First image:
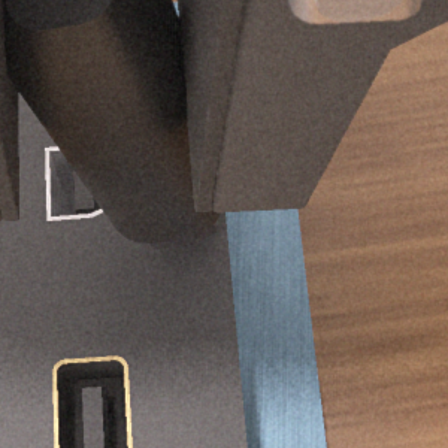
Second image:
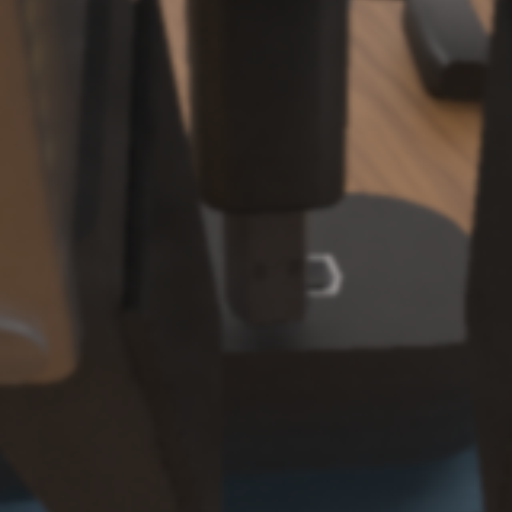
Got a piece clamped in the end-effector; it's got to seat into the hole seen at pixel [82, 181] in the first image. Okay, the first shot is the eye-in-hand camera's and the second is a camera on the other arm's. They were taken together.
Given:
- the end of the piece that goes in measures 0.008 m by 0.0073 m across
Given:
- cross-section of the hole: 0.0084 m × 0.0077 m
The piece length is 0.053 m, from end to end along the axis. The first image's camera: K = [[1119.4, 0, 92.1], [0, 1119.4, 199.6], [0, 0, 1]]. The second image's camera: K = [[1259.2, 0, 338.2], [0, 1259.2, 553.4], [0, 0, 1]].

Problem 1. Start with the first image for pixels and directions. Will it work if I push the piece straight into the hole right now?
Not yet. Swing the piece's upper end 8° right, pivoting on its tip. Shift the piece 0.0105 m left and 0.0073 m away from the camera. Then push it straight in.
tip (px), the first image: (183, 212)
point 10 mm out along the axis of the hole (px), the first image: (71, 144)
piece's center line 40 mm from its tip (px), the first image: (102, 52)
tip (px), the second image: (269, 310)
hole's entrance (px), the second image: (298, 274)
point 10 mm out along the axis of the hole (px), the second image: (305, 189)
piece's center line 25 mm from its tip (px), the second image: (267, 54)
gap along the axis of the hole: 0.0019 m
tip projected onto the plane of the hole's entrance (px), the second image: (267, 327)
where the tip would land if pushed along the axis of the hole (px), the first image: (184, 219)
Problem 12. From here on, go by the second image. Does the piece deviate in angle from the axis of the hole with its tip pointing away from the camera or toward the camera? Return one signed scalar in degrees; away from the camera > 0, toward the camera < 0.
-6
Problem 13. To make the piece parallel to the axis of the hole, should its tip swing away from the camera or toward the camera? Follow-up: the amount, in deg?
away, 6°
